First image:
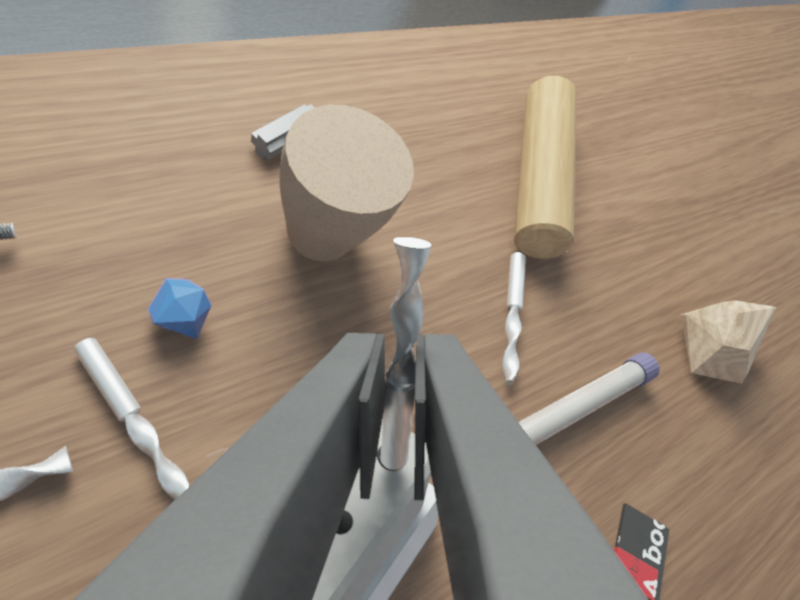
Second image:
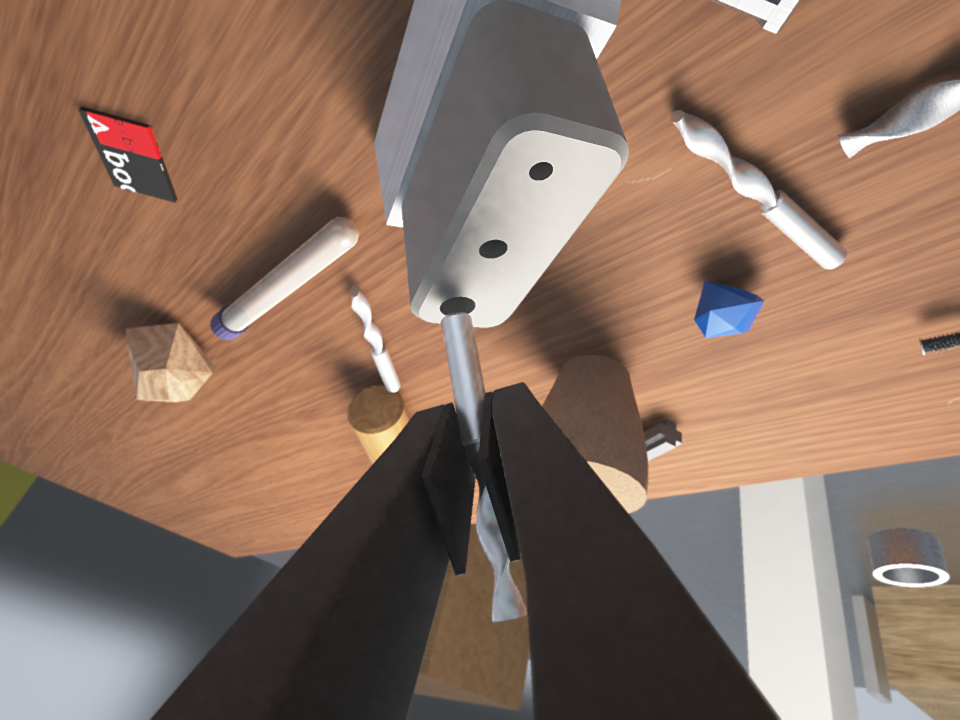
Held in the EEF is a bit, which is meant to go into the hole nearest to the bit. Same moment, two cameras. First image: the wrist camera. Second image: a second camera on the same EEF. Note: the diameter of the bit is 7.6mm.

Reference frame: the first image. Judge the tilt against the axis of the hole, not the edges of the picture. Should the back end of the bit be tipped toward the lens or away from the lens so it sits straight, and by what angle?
Toward the lens, 15.0°

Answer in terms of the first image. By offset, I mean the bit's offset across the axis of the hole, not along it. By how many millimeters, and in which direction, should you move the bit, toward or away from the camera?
3 mm away from the camera
